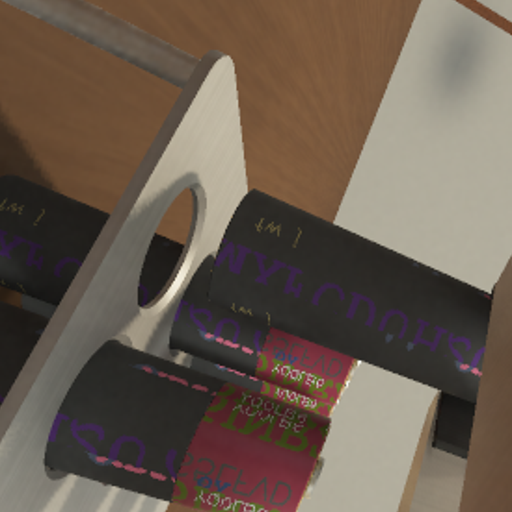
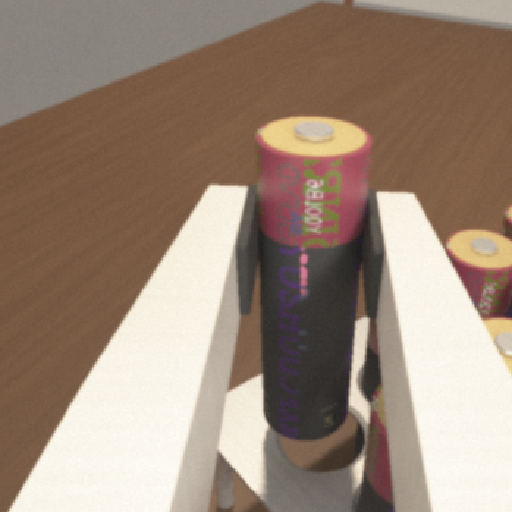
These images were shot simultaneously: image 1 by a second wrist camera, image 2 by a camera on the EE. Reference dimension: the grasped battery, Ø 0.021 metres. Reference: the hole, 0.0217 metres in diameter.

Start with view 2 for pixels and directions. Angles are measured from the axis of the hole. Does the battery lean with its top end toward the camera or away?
away

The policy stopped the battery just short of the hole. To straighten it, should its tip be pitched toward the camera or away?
Its tip should be pitched away from the camera.

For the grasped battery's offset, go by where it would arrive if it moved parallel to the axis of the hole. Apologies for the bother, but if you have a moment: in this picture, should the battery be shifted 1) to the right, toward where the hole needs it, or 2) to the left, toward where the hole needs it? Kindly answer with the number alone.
1

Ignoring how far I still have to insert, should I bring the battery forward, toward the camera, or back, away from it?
I should bring it forward.

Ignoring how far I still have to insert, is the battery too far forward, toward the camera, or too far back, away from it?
It's too far back.
